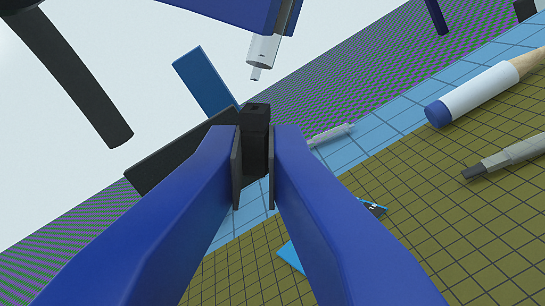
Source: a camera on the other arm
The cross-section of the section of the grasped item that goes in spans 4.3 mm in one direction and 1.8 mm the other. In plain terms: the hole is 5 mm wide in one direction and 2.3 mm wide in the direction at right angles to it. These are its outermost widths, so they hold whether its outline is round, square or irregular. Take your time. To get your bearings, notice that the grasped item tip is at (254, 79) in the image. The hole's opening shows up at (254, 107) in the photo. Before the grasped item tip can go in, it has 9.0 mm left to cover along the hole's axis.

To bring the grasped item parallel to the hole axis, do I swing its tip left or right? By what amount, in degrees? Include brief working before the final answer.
Tip at (254, 79)
10 mm back along its center line: (263, 49)
If it were straight, that would be at (253, 47)
The difference has a component of 9.9 px right
At about 3.23 px/mm, that's 9.9 / 3.23 = 3.1 mm
Its back end leans asin(3.1 / 10) = 18° that way, so its tip points left
Answer: right, 18°
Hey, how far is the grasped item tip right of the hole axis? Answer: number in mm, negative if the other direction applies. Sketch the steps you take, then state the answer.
Tip at (254, 79), hole at (254, 107)
Gap along the axis ≈ 9.0 mm
Pushed straight in, it lands at (255, 106)
Its miss has a component of 0.6 px right
Scale that way ≈ 3.06 px/mm
Offset = 0.6 / 3.06 = 0.2 mm
Answer: 0.2
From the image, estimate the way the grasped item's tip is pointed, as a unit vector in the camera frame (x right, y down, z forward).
[-0.29, 0.89, 0.35]
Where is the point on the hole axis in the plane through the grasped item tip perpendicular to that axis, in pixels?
(254, 80)
